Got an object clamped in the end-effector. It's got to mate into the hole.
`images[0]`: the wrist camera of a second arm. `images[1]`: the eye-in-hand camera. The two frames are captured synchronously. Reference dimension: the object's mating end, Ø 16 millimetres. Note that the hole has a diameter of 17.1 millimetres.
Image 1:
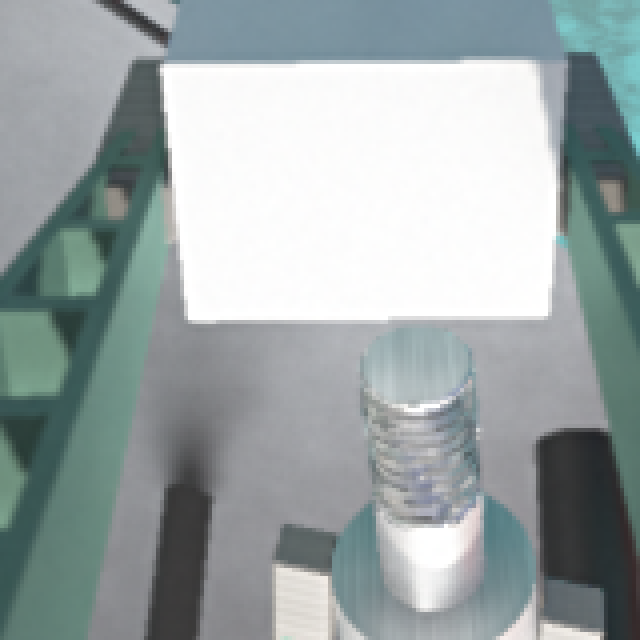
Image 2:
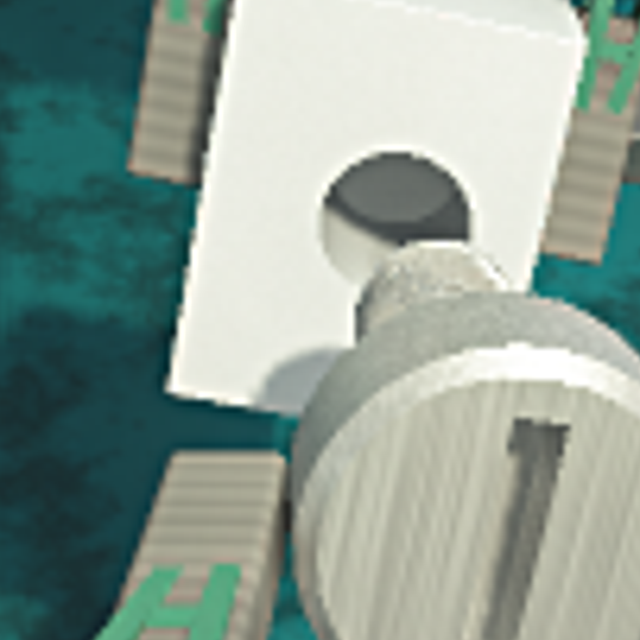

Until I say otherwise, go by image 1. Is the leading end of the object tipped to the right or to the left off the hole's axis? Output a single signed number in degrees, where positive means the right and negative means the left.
-4
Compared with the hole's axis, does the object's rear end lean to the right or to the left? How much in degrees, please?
right, 4°
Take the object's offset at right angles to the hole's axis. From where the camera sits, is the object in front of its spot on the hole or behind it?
in front
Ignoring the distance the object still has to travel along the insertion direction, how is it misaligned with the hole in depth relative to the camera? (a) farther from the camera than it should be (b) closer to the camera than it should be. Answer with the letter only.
b
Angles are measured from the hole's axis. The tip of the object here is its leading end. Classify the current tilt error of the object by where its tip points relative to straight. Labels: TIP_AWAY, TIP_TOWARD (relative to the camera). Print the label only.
TIP_AWAY
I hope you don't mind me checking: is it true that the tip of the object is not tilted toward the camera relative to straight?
Yes
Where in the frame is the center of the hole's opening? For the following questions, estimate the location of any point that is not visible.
[388, 178]
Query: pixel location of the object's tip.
[416, 362]
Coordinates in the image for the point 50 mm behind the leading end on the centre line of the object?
[437, 613]
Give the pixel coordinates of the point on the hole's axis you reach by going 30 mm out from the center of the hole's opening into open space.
[389, 357]
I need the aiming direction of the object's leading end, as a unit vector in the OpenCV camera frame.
[-0.08, -0.90, -0.44]
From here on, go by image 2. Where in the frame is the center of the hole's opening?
[395, 226]
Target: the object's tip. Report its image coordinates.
[435, 314]
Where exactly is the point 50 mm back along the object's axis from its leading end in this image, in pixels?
[504, 537]
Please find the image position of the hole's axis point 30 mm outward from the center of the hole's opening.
[395, 323]
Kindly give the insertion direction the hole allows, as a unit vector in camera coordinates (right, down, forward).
[-0.04, -0.38, 0.92]
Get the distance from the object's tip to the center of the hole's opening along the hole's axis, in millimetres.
30 mm
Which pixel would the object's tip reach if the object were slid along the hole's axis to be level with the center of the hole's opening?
[430, 220]
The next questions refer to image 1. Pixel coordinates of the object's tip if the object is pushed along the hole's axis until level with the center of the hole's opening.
[418, 185]
